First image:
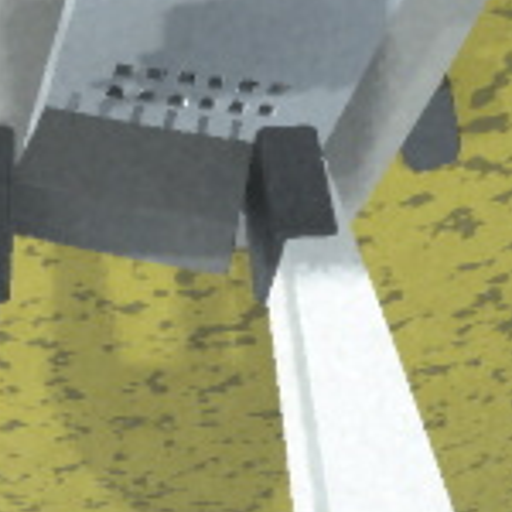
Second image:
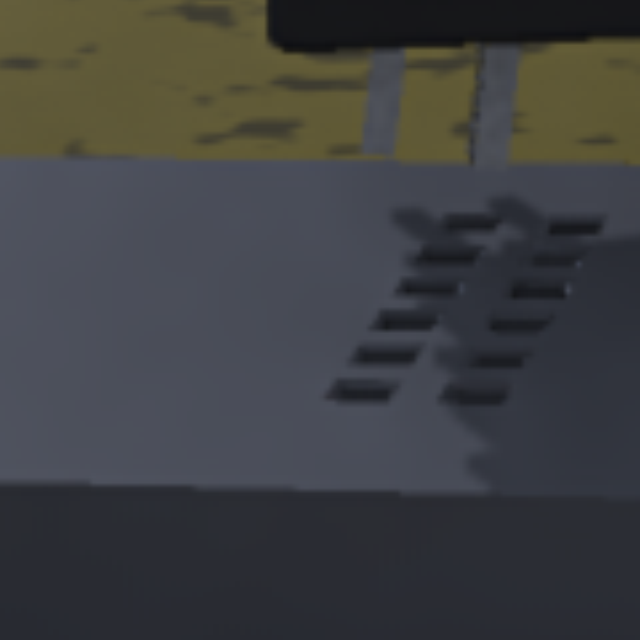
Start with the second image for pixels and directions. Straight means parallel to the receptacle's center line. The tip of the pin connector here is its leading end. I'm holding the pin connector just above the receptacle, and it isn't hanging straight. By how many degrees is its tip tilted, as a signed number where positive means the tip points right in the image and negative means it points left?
-9°
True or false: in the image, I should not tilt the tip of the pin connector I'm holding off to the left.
True
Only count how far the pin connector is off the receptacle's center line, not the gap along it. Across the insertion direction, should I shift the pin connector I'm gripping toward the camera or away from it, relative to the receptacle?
I should shift it toward the camera.
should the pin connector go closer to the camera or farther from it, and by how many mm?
closer to the camera, 7.0 mm
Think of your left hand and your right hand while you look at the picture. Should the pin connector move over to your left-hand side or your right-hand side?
It should move over to the right-hand side.
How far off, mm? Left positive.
1.6 mm
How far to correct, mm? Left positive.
-1.6 mm
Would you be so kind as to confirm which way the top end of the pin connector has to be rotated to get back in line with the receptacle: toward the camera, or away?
Toward
